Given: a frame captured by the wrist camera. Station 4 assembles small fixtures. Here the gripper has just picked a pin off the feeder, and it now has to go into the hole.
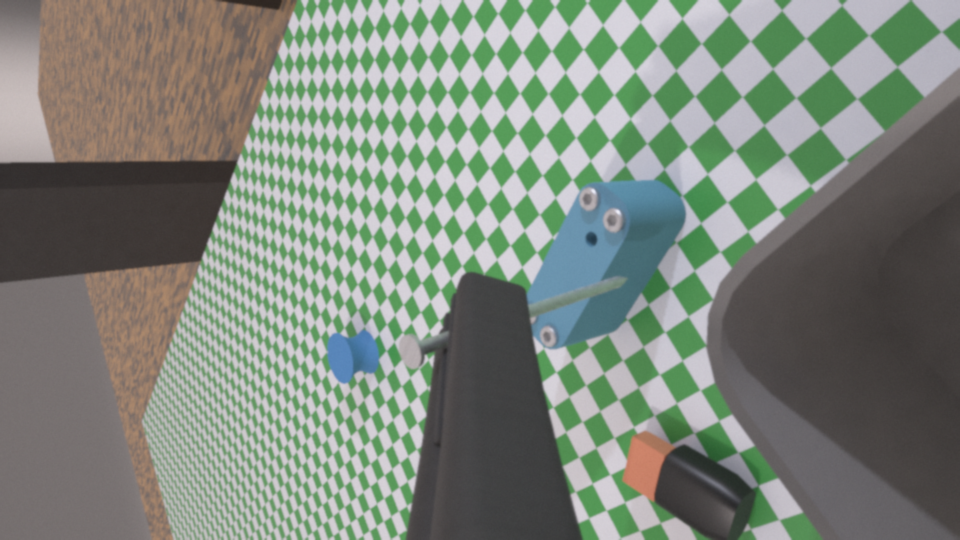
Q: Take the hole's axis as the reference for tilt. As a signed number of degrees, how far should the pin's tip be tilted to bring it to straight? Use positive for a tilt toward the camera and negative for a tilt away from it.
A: +3°
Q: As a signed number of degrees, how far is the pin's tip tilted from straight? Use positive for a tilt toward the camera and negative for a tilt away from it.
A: -3°
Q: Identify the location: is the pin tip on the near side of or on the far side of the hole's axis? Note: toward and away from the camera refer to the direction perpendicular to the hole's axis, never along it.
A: near side
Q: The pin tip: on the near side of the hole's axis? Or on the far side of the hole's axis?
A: near side
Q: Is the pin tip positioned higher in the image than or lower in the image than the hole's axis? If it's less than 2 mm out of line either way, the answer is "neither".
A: lower
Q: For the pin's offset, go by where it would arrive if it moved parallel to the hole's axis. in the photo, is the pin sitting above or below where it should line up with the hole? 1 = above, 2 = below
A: 2
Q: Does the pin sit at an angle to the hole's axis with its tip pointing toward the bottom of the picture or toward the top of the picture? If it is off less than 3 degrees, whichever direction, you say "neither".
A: up
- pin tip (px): (627, 278)
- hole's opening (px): (591, 239)
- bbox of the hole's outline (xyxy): [585, 231, 597, 246]
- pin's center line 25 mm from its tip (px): (569, 298)
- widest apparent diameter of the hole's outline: 15 px
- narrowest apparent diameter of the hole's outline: 12 px
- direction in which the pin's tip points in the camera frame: [0.71, -0.18, 0.68]
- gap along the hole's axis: 2 mm
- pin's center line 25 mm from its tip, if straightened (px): (564, 292)
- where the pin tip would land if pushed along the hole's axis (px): (631, 277)
